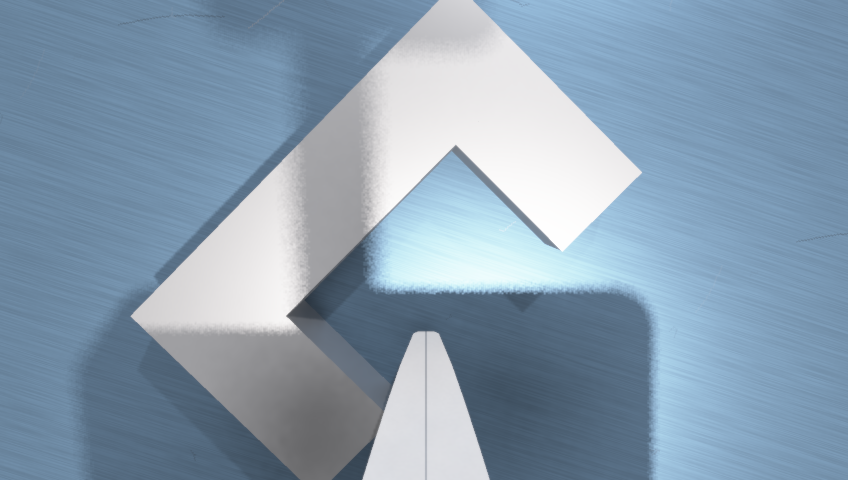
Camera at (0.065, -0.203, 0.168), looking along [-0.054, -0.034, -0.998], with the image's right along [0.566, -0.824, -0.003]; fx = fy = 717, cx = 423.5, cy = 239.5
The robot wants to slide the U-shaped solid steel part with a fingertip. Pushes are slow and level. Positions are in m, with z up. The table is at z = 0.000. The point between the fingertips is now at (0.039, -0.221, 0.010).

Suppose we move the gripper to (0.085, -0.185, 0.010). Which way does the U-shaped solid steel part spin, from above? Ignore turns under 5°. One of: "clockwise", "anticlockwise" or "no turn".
anticlockwise

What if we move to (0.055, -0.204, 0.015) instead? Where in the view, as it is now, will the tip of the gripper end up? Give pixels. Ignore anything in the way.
(404, 234)
